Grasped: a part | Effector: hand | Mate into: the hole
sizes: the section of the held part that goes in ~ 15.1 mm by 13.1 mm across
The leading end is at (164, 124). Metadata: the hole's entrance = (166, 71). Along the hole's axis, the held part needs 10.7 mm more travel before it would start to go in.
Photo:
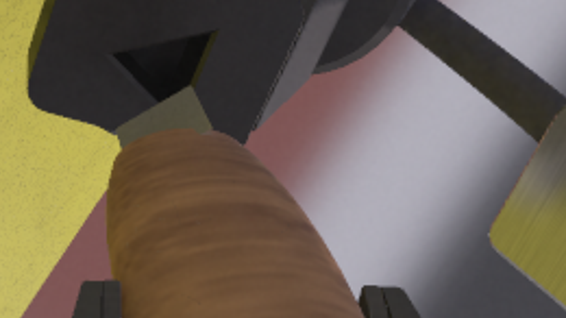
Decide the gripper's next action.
Swing the part's rear end 3 degrees left, pivoting on its leading end. Roll it 20 degrees clockwise, as seen from its rear end. Move the part 3.1 mm right and 4.5 mm toward the camera. Then push it straight in.
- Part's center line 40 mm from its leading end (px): (221, 267)
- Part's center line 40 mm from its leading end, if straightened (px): (203, 263)
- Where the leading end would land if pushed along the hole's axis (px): (156, 97)
